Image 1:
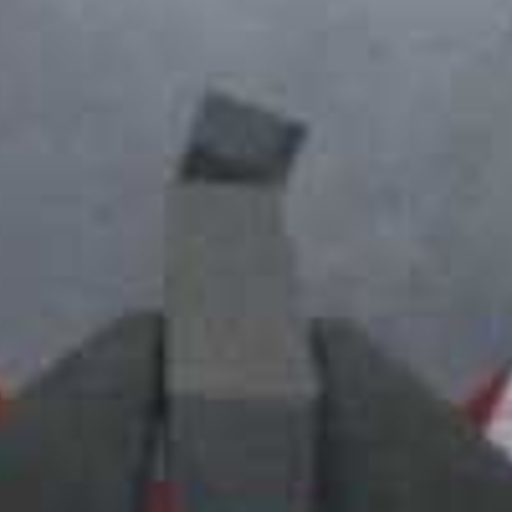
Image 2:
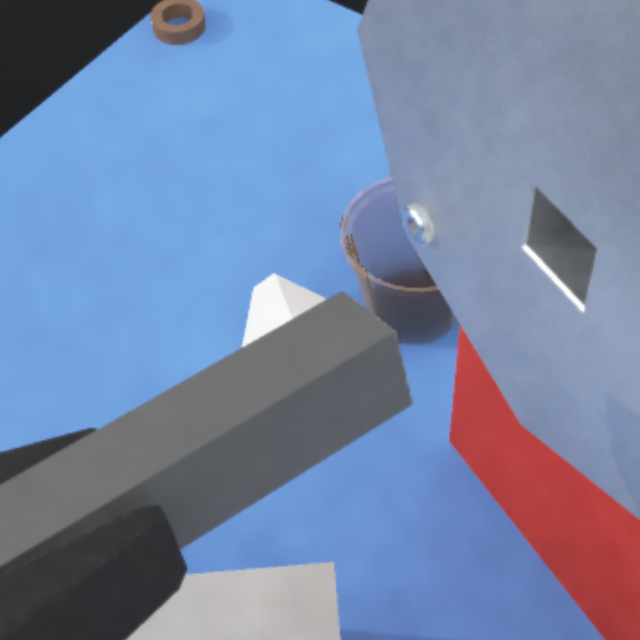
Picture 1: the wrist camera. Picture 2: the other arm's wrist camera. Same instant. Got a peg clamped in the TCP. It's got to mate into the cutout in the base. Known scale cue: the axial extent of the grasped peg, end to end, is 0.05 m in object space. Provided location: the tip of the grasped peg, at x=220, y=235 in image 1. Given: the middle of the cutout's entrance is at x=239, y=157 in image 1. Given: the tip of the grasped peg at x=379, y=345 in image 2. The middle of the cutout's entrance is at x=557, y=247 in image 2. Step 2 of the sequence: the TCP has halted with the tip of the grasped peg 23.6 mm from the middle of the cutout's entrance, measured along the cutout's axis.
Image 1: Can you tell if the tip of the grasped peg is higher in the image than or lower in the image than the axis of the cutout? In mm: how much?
lower, 2 mm
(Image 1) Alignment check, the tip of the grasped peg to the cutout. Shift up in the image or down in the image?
up
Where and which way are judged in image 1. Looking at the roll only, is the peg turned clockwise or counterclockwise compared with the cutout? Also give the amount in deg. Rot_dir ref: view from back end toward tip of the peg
counterclockwise, 19°
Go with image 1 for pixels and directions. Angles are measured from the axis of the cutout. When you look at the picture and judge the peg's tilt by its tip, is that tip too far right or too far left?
The tip is too far left.
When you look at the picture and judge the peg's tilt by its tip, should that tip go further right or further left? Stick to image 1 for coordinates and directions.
The tip should go further right.
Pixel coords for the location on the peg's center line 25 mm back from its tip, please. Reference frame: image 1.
x=229, y=329
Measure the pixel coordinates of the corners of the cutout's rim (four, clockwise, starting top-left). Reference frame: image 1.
x=210, y=92, x=305, y=129, x=268, y=220, x=173, y=185
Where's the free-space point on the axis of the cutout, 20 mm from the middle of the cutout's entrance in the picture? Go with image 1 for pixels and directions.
x=237, y=209
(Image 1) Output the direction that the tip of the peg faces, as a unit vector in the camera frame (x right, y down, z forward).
[-0.02, -0.26, 0.97]
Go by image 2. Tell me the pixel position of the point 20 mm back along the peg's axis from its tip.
x=221, y=439
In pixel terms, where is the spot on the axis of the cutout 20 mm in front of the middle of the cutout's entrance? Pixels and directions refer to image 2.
x=411, y=326
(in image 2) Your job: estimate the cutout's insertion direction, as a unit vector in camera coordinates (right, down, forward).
[0.85, -0.42, 0.32]
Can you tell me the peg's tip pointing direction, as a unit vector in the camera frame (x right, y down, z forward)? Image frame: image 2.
[0.82, -0.45, 0.35]
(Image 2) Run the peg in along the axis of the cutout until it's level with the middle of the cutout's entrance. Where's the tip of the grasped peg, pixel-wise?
x=550, y=253
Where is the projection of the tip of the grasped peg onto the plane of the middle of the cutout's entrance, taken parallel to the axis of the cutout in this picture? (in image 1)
x=225, y=171
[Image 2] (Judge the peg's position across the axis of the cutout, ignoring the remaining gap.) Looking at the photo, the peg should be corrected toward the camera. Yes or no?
Yes
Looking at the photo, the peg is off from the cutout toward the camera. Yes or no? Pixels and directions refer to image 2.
No
